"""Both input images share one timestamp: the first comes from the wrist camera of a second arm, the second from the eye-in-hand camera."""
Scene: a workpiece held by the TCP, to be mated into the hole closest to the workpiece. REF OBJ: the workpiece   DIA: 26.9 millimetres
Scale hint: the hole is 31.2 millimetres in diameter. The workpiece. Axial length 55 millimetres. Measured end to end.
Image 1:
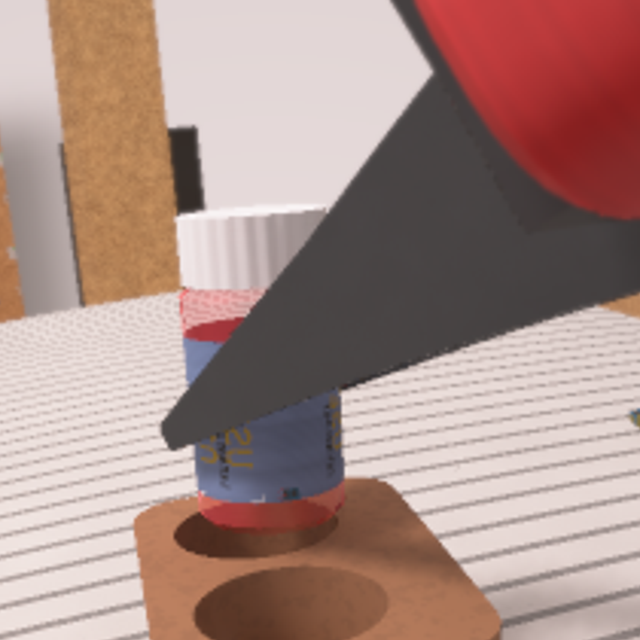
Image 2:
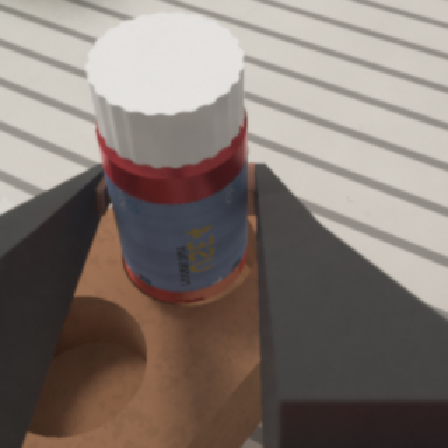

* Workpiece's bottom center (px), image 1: (273, 512)
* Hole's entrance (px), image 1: (255, 526)
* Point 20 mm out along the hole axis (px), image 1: (245, 425)
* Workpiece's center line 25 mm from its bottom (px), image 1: (263, 380)
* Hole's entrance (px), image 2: (189, 246)
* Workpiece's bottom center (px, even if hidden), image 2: (186, 255)
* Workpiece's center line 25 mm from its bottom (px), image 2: (178, 181)
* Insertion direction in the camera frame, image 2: [0.03, 0.65, 0.76]
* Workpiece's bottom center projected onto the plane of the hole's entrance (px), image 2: (187, 264)
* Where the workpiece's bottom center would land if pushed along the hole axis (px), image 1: (274, 531)

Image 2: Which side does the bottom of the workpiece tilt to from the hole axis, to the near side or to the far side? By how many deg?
0 degrees

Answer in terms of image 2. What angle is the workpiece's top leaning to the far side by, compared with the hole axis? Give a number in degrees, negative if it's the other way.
0

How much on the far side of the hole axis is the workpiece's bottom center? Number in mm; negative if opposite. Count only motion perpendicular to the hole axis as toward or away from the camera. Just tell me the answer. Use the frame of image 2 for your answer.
-5

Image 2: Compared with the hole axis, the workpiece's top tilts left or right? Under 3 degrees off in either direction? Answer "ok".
ok

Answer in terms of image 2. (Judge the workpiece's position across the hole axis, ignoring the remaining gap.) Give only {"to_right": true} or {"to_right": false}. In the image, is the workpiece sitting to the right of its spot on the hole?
{"to_right": false}

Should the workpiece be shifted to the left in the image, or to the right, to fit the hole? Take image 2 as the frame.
It should be shifted to the right.
